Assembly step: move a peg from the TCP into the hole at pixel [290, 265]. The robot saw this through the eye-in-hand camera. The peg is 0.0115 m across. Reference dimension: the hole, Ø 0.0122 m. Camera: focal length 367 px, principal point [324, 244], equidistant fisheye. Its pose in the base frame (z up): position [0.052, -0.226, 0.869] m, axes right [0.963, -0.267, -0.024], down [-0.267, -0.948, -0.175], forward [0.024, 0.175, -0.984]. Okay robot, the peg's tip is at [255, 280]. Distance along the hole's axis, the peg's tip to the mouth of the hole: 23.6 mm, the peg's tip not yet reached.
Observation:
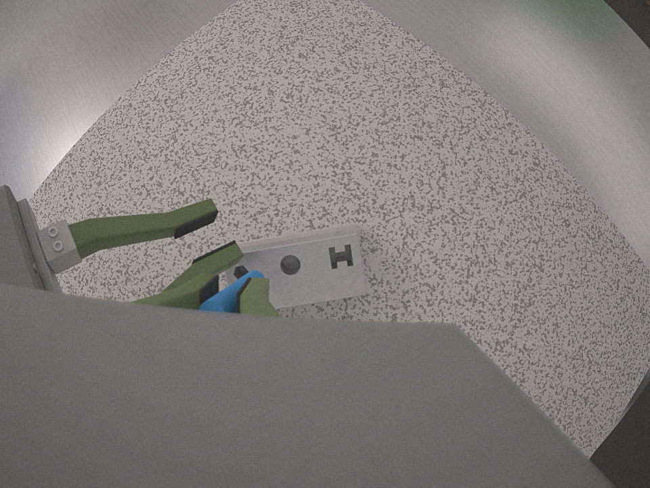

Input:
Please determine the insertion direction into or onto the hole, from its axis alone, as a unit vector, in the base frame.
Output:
[0.03, 0.32, -0.95]
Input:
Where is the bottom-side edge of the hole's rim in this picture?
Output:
[290, 275]
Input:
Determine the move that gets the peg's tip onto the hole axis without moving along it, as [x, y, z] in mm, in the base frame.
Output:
[17.7, -1.0, 0.3]
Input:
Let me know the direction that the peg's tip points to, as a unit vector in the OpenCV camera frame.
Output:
[0.11, -0.13, 0.98]
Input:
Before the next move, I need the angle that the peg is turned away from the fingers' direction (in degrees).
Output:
8 deg
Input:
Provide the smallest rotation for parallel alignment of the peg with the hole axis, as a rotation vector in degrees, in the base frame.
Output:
[3, 7, 2]
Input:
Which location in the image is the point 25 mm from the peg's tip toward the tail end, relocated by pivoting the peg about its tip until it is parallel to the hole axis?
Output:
[246, 293]
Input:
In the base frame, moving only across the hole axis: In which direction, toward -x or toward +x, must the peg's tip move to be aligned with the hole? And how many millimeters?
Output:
+x, 18 mm
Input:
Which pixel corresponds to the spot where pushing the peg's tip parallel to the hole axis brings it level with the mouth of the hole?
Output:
[261, 271]
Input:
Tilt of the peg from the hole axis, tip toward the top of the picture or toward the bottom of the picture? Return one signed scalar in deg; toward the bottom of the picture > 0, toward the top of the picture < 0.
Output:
1
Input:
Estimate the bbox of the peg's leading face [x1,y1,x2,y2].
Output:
[245, 270, 265, 291]
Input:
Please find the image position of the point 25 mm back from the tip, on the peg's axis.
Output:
[239, 293]
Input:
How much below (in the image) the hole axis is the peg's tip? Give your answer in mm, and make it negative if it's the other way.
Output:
4
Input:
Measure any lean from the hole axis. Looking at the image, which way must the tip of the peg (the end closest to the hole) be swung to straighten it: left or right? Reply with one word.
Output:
left
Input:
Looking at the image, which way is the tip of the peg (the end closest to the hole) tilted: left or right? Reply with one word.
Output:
right
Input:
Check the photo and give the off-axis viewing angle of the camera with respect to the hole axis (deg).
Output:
12 deg
